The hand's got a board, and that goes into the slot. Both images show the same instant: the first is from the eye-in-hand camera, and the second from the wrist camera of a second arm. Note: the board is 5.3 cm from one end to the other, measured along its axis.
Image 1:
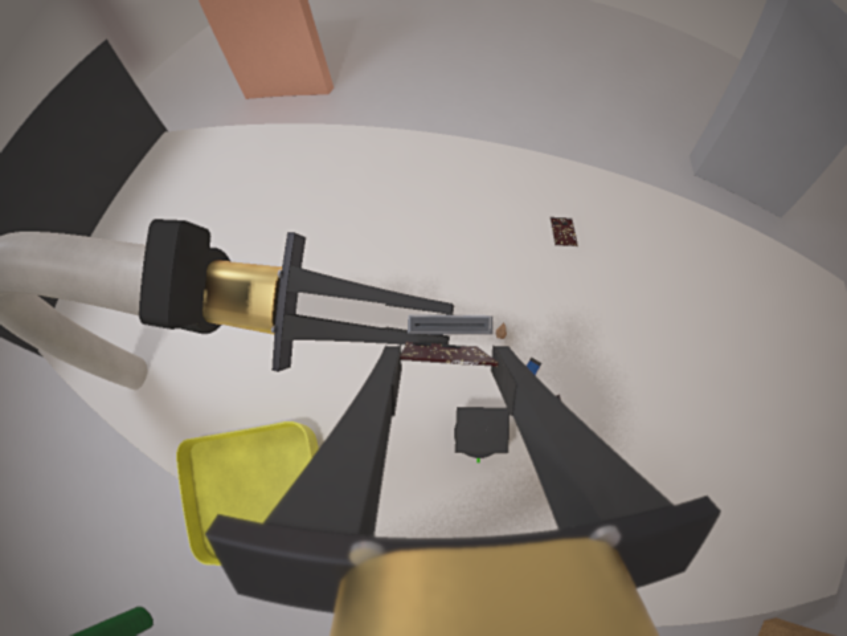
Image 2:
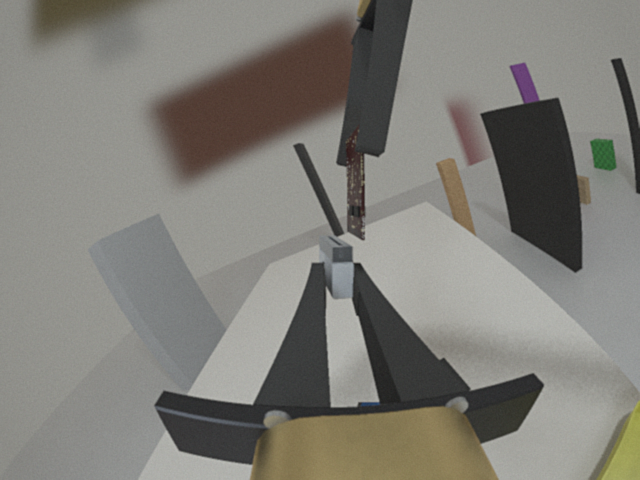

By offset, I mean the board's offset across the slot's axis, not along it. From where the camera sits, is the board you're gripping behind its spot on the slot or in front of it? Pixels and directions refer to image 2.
In front
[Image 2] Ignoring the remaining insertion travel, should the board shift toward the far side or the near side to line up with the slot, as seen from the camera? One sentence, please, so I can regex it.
It should shift toward the far side.
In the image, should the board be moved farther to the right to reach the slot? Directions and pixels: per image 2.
No
